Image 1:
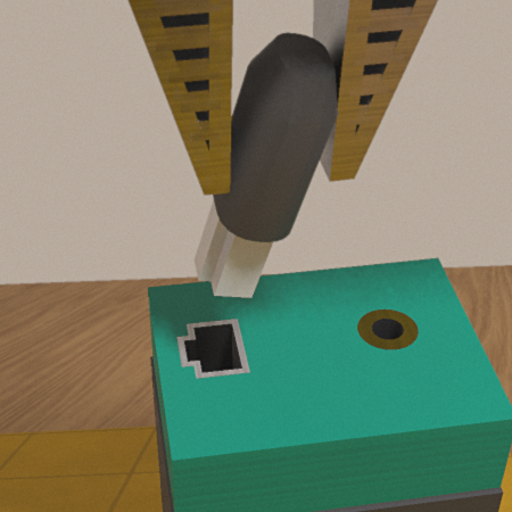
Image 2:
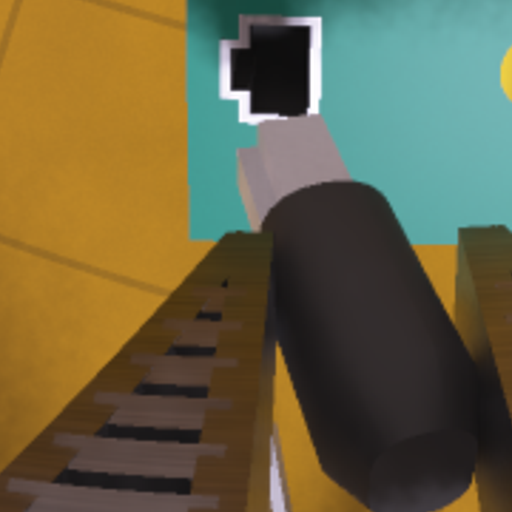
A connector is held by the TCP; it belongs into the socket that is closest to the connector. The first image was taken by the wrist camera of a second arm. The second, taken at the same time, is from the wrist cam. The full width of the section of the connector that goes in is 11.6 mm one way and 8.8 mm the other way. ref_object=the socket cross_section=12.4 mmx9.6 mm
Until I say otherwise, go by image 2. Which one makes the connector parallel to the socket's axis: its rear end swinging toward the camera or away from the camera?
toward
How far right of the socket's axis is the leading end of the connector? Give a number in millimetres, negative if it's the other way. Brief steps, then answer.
Leading end at [288, 159], socket at [279, 71]
Gap along the axis ≈ 18.8 mm
Pushed straight in, it lands at [293, 85]
Its miss has a component of 14.6 px right
Scale that way ≈ 8.35 px/mm
Offset = 14.6 / 8.35 = 1.7 mm
=> 1.7
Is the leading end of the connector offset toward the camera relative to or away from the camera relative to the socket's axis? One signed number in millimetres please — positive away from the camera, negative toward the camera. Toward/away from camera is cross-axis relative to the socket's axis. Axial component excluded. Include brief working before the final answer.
Image 2: leading end at [288, 159], socket at [279, 71]
Image 1: leading end at [226, 273], socket at [217, 347]
Let g be the gap along the axis, d the offset away from image 2's camera, and s the offset to the right in image 2
s ≈ 1.8 mm
In image 2 it looks 9.5 mm out along the axis: 0.42 g + 0.91 d - 0.01 s = 9.5
In image 1 it looks 12.7 mm out along the axis: 0.73 g - 0.68 d + 0.05 s = 12.7
Solving: g = 18.9 mm, d = 1.7 mm
=> 1.7
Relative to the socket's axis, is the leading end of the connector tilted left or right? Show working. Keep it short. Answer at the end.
Leading end at [288, 159]
30 mm back along its center line: [369, 355]
If it were straight, that would be at [278, 332]
The difference has a component of 93.9 px right
At about 12.41 px/mm, that's 93.9 / 12.41 = 7.6 mm
Its rear end leans asin(7.6 / 30) = 15° that way, so its leading end points left
=> left
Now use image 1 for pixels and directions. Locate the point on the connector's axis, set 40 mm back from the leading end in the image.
[296, 78]
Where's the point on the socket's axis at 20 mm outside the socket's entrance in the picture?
[215, 262]
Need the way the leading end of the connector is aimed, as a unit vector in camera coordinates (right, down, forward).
[-0.26, 0.69, 0.68]
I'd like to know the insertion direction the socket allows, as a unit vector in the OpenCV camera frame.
[0.00, 0.76, 0.65]
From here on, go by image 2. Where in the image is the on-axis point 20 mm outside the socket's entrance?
[272, 149]
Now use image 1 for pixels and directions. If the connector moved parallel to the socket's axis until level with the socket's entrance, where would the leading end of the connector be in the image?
[227, 353]
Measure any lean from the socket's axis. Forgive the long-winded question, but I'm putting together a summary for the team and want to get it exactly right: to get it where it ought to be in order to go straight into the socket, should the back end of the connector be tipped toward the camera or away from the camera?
Away
